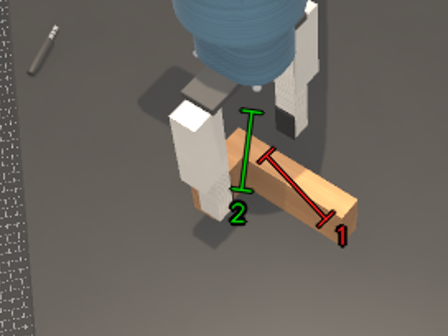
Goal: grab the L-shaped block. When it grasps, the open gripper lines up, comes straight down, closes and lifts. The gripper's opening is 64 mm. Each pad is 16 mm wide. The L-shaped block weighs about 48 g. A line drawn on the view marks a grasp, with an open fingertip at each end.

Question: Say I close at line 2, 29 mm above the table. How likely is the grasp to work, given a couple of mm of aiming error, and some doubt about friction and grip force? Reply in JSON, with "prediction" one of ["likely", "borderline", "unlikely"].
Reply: {"prediction": "likely"}
